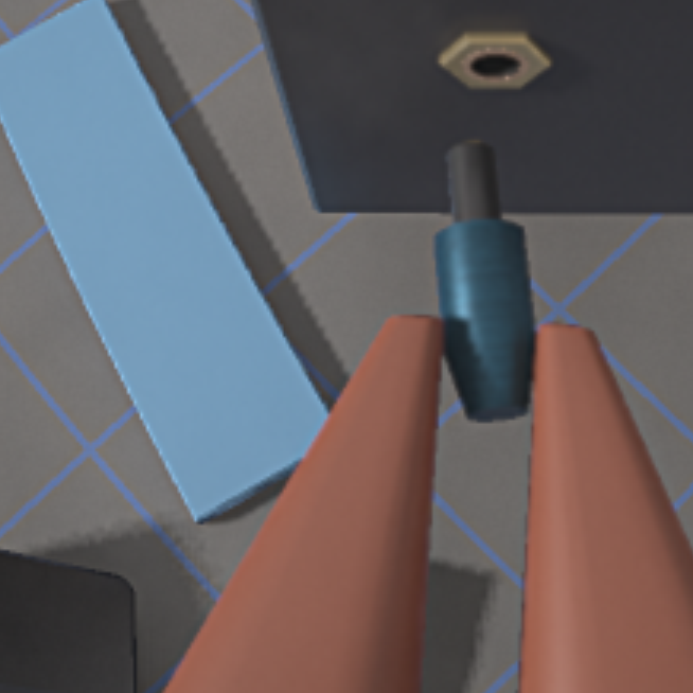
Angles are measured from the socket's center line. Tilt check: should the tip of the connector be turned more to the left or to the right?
right

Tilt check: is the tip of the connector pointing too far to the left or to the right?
left

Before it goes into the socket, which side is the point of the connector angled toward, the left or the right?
It's angled toward the left.

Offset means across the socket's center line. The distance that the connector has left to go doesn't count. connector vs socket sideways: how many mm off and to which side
2.9 mm, left
